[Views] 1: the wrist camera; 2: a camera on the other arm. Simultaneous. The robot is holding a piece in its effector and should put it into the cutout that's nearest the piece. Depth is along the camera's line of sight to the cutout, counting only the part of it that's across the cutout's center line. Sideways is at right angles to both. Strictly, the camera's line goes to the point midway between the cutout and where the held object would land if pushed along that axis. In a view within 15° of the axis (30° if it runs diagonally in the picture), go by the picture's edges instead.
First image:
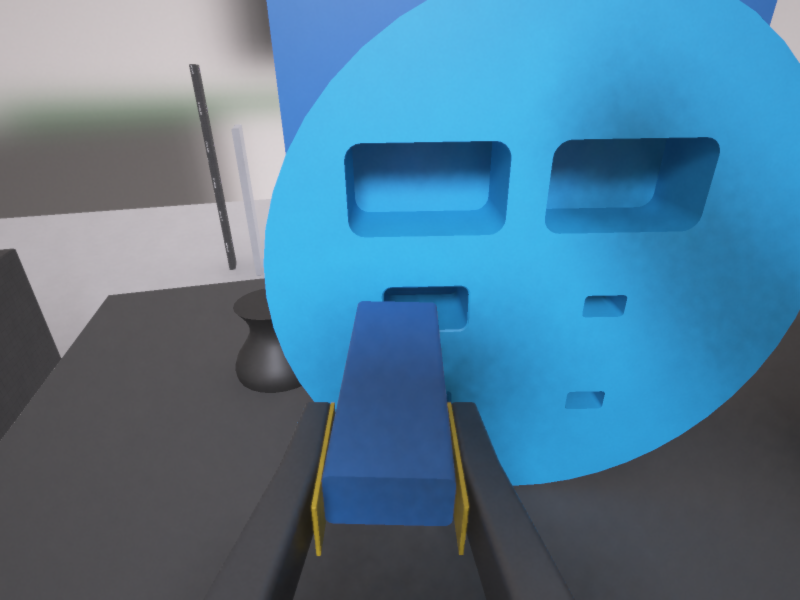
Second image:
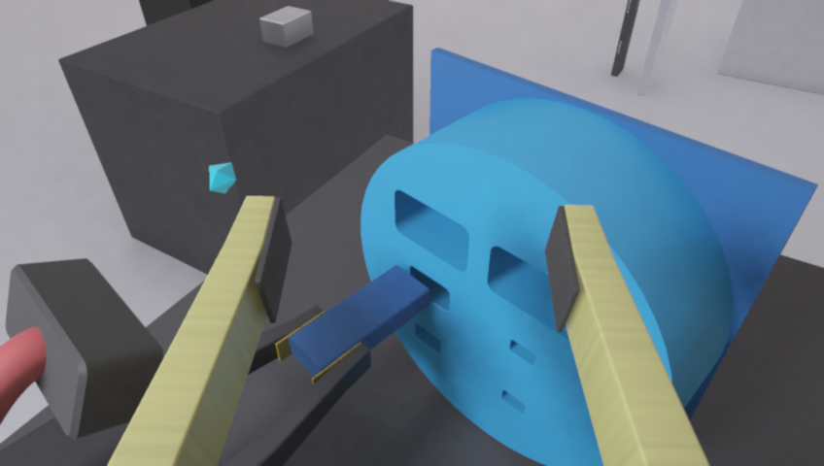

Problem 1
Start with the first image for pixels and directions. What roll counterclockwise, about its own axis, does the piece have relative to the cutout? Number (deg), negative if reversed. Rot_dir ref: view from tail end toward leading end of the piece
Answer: -2

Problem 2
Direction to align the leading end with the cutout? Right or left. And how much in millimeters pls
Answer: right, 10 mm

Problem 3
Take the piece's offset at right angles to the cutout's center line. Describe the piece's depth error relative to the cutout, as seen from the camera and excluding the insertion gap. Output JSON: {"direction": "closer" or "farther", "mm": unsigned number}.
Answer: {"direction": "farther", "mm": 2}

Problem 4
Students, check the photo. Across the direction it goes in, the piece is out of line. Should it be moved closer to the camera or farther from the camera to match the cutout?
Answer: Closer

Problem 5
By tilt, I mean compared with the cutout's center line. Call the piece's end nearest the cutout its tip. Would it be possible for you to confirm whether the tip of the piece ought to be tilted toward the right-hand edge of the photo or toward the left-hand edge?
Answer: It ought to be tilted toward the left-hand edge.

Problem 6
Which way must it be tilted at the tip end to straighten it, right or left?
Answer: left

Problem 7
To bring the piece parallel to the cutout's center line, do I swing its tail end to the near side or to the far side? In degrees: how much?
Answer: near side, 2°

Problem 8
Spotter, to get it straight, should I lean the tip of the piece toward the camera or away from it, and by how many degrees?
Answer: Away from the camera, 2°
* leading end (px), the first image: [397, 320]
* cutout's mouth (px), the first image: [426, 309]
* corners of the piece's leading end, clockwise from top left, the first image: [357, 300], [437, 302], [435, 338], [358, 337]
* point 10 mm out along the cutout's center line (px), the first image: [428, 324]
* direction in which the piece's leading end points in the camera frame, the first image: [0.02, -0.48, 0.88]
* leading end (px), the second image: [412, 285]
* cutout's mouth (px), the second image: [428, 288]
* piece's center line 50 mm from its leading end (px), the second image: [339, 336]
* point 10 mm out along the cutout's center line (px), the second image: [415, 298]
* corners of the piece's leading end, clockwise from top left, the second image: [395, 263], [429, 289], [429, 307], [396, 281]
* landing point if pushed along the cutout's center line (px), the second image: [415, 283]
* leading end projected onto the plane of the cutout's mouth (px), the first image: [396, 316]
